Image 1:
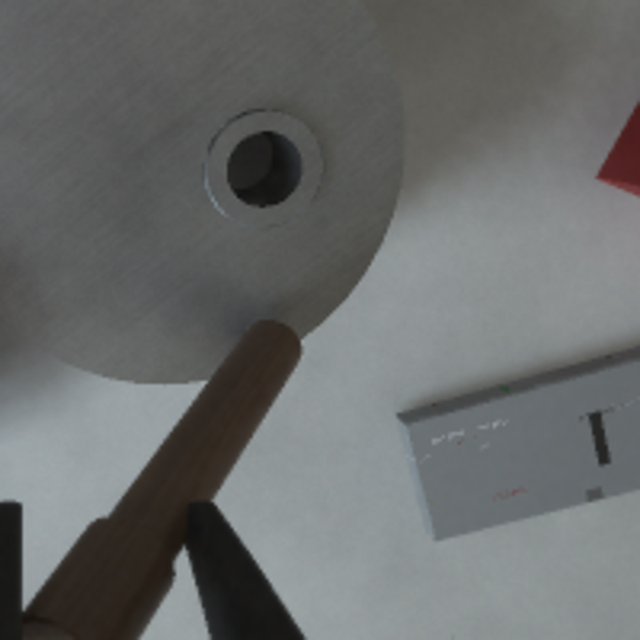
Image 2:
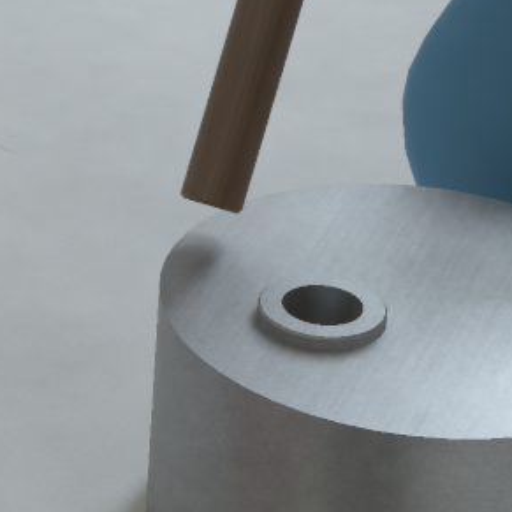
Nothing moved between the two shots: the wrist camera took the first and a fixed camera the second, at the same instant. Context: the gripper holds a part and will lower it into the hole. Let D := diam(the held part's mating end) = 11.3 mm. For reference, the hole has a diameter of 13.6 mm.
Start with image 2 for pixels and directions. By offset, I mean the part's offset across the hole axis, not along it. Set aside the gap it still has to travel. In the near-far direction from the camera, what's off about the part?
It's too far from the camera.

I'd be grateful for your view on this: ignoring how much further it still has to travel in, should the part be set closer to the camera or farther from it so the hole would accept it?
closer

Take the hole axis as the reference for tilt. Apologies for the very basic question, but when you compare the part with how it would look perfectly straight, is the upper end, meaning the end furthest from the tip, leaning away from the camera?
Yes

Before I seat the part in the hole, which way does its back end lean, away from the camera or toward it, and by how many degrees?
Away from the camera, by 28.1 degrees.

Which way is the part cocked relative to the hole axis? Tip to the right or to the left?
left

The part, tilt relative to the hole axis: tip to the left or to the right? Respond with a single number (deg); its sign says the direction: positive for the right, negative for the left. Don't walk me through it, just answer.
-11.5
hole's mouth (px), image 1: (264, 169)
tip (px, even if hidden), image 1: (273, 345)
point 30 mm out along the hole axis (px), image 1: (292, 185)
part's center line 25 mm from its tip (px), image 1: (225, 415)
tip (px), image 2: (209, 205)
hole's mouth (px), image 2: (322, 304)
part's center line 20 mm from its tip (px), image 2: (241, 96)
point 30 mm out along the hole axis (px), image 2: (338, 143)
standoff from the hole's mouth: 4.1 mm
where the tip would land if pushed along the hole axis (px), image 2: (208, 226)
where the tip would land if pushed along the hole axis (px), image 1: (269, 339)

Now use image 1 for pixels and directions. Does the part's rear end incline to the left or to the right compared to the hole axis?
left

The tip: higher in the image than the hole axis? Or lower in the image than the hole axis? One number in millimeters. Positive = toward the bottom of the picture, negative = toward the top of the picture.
31.8

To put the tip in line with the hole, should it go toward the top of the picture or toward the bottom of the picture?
up
